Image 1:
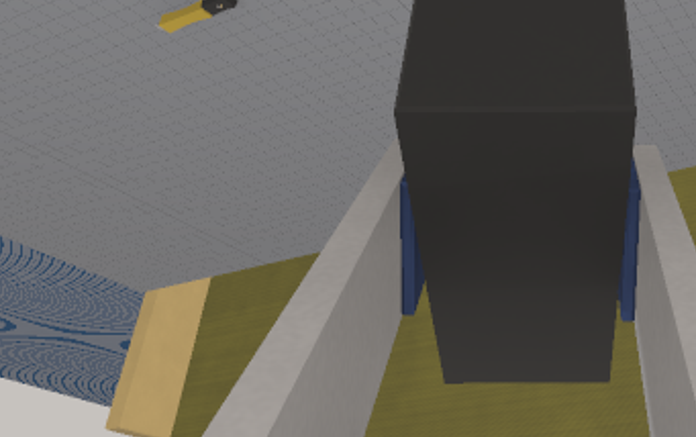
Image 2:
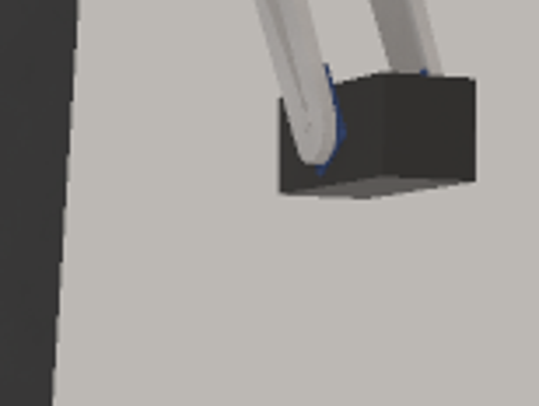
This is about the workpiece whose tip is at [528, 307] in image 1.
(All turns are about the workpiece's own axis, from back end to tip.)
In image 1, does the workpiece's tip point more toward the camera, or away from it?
away

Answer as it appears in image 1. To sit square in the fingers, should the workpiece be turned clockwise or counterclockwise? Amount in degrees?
2 degrees clockwise

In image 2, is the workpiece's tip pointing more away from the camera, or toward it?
toward

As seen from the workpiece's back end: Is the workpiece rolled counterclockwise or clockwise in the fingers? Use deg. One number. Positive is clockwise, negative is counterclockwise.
-2
